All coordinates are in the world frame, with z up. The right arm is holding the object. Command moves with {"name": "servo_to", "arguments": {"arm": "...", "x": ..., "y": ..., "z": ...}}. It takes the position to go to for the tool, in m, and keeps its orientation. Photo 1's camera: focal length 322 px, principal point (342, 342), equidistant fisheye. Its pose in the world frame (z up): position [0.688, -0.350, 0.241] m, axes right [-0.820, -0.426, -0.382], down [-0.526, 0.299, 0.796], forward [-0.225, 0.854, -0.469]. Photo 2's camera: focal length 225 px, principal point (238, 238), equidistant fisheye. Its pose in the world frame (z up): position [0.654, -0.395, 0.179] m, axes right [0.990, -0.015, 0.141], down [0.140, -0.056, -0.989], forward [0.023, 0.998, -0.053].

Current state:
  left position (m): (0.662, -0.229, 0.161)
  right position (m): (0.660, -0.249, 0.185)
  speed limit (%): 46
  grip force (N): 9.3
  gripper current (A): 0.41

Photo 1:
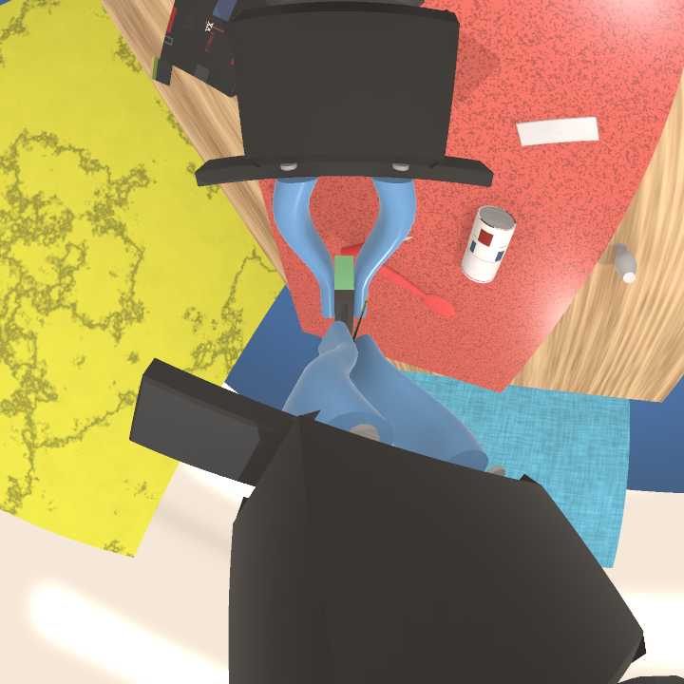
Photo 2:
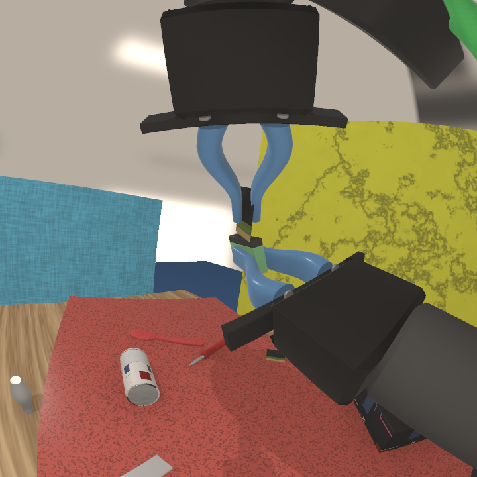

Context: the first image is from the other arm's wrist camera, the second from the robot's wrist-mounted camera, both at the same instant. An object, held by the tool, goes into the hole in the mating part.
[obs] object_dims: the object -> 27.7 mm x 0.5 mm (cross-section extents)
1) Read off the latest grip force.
9.3 N
